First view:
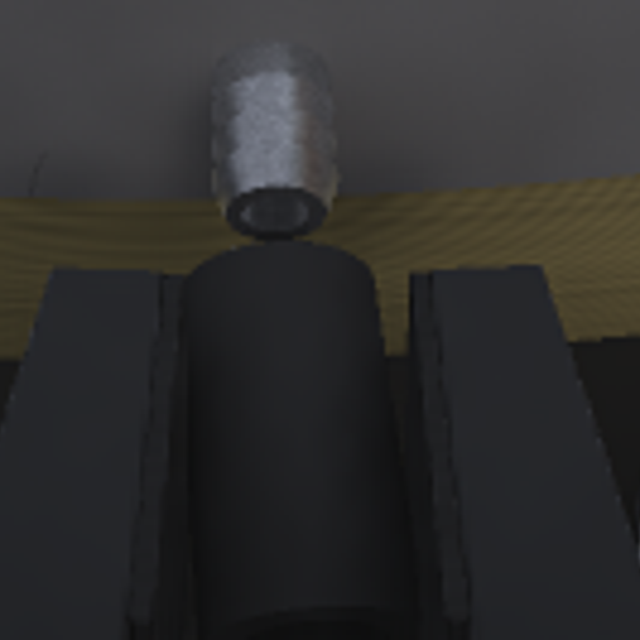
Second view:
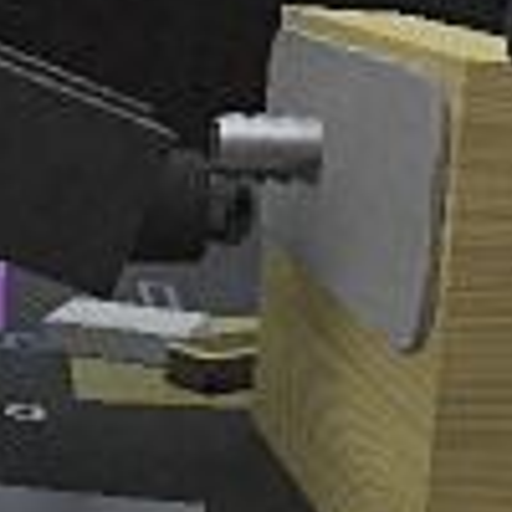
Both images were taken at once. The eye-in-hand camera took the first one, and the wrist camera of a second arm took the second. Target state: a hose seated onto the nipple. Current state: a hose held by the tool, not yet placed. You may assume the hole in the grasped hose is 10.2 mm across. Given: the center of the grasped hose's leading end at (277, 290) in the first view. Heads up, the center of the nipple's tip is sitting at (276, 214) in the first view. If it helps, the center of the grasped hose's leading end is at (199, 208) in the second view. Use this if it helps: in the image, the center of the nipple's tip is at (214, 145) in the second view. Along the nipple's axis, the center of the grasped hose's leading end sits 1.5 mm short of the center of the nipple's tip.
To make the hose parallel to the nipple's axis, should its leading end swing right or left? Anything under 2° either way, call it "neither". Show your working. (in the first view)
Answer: Leading end at (277, 290)
30 mm back along its center line: (311, 628)
If it were straight, that would be at (291, 627)
The difference has a component of 20.4 px right
At about 14.98 px/mm, that's 20.4 / 14.98 = 1.4 mm
Its back end leans asin(1.4 / 30) = 3° that way, so its leading end points left
So: right

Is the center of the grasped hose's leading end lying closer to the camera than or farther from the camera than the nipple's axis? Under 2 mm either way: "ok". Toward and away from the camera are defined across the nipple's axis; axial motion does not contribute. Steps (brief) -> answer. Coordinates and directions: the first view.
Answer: The first view: leading end at (277, 290), nipple at (276, 214)
The second view: leading end at (199, 208), nipple at (214, 145)
Let g be the gap along the axis, d the offset away from the first view's camera, and s the offset to the right in the first view
s ≈ -0.1 mm
In the first view it looks 6.3 mm out along the axis: 0.81 g + 0.59 d = 6.3
In the second view it looks 8.6 mm across the axis (down is positive): 0.99 d + 0.12 s = 8.6
Solving: g = 1.4 mm, d = 8.7 mm
So: farther
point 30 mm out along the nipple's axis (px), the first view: (290, 560)
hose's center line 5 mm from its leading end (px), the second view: (163, 207)
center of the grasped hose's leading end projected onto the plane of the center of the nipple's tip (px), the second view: (210, 208)
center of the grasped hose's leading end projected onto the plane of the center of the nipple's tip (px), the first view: (276, 275)

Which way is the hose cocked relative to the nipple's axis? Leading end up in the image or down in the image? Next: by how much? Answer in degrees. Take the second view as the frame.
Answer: up, 1°

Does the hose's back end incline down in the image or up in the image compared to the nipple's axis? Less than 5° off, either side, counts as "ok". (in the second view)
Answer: ok
